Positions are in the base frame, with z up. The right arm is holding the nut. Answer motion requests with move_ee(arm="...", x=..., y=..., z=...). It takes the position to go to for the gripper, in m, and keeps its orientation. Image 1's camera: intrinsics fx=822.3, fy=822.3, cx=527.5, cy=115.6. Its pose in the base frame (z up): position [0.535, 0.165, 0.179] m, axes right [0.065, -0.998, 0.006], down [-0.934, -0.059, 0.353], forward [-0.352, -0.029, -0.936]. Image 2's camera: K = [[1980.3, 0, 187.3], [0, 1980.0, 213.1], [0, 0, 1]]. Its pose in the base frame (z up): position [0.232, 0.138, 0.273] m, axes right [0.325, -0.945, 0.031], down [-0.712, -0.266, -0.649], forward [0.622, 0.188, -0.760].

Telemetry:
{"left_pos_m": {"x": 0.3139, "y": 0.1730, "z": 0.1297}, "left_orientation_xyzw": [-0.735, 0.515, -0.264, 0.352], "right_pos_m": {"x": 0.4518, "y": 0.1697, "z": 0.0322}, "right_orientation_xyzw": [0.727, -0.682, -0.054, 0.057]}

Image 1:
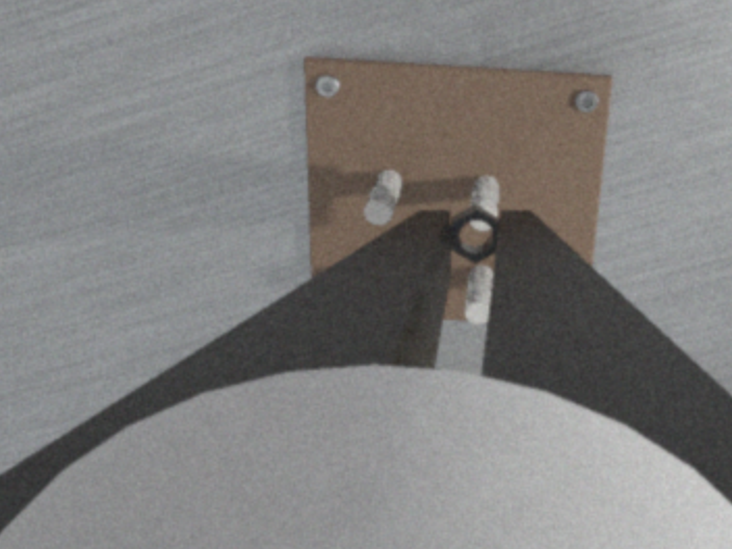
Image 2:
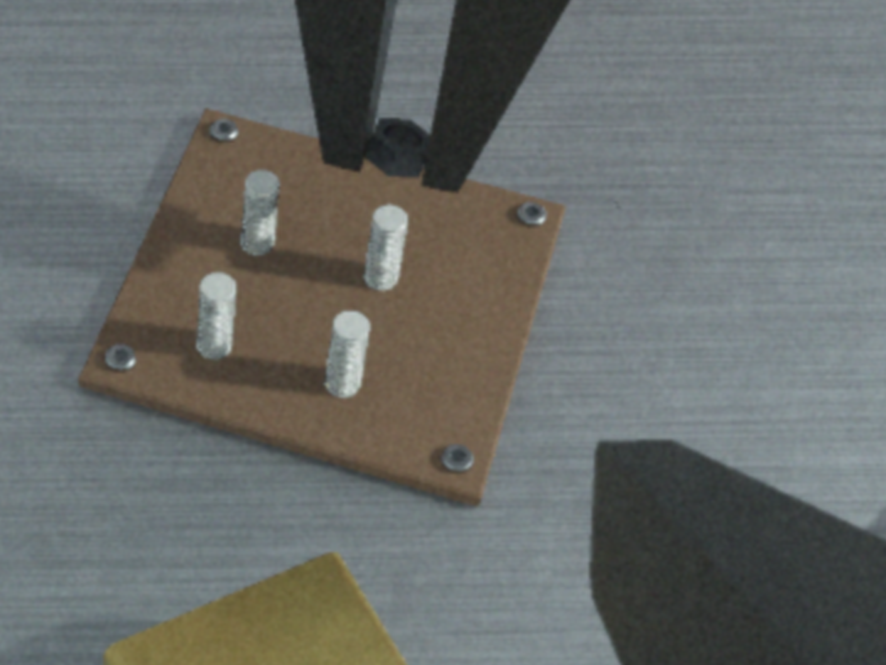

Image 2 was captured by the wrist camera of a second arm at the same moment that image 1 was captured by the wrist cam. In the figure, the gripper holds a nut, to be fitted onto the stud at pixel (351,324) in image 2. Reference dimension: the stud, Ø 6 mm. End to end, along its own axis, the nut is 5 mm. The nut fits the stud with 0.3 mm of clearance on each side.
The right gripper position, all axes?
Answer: {"x": 0.4518, "y": 0.1697, "z": 0.0322}
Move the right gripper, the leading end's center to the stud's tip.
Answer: move_ee(arm="right", x=0.4246, y=0.1684, z=0.0214)
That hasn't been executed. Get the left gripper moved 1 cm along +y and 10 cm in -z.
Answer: move_ee(arm="left", x=0.3139, y=0.1830, z=0.0297)
